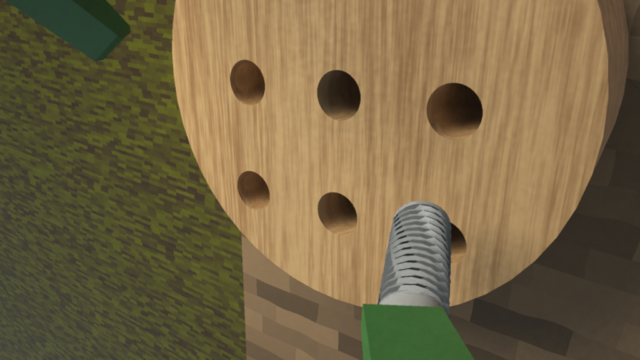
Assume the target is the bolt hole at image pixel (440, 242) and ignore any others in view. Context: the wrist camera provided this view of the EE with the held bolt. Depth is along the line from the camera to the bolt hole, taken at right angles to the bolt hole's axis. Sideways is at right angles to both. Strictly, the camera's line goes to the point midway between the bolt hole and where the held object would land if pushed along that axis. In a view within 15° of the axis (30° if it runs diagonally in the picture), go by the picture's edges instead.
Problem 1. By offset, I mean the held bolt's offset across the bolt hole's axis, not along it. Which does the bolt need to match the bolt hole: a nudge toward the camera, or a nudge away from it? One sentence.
It needs a nudge away from the camera.
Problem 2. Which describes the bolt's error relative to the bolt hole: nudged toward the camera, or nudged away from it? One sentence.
It's nudged toward the camera.
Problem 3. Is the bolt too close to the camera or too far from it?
Too close
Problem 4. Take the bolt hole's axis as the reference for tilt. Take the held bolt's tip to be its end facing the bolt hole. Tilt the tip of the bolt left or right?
Right
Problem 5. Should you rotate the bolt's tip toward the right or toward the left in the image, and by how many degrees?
Toward the right, 22°
